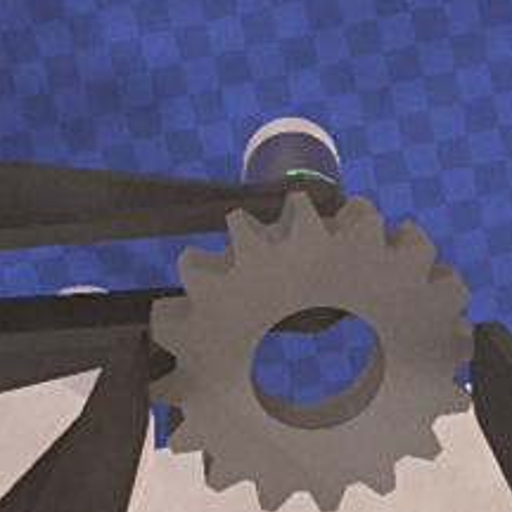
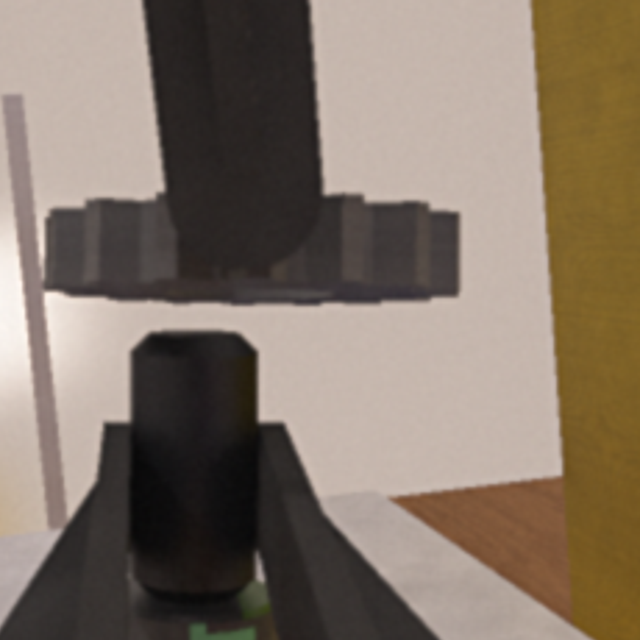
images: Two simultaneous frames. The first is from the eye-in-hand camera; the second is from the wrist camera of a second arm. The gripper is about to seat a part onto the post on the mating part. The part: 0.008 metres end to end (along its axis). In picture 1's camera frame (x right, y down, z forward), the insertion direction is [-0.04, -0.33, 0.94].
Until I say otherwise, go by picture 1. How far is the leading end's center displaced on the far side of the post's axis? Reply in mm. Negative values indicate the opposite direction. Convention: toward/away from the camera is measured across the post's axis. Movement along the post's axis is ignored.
6
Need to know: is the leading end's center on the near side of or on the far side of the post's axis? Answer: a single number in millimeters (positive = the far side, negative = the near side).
6
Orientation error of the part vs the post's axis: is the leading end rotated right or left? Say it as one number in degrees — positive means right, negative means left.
-6.4
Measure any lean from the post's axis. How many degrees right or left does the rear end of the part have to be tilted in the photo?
6.4° left.
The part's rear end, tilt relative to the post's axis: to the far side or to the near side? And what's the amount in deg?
far side, 0.8 degrees
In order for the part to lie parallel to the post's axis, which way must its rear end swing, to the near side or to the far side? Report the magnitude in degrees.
near side, 0.8 degrees
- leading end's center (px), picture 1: [308, 344]
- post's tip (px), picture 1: [305, 293]
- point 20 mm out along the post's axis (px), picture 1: [313, 356]
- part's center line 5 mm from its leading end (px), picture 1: [315, 360]
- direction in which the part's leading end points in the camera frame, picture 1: [-0.15, -0.33, 0.93]
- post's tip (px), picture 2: [194, 332]
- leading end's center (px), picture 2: [248, 294]
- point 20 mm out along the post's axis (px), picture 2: [195, 144]
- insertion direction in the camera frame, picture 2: [0.00, 1.00, 0.08]
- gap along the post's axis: 4 mm
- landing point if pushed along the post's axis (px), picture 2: [248, 333]
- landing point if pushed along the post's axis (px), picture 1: [307, 331]
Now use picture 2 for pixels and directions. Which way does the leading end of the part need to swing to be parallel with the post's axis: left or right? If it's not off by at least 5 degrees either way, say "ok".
ok
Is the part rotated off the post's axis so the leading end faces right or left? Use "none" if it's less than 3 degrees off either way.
none
